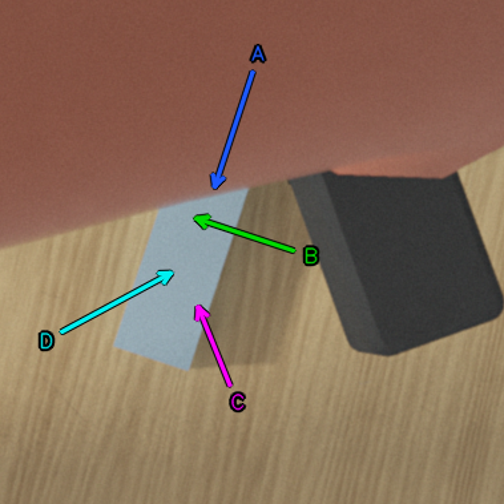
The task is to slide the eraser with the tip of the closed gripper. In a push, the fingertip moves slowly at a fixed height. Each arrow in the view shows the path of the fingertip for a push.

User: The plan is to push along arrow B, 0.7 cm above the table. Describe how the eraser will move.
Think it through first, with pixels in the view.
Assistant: The push goes from (293, 250) to (196, 218).
In the view, it goes mostly left.
The center of mass is at (181, 266).
The push's line passes above the center of mass.
Pushing left, above the center of mass, turns it counterclockwise.
Answer: It slides, and turns counterclockwise by about 30° (seen from above).
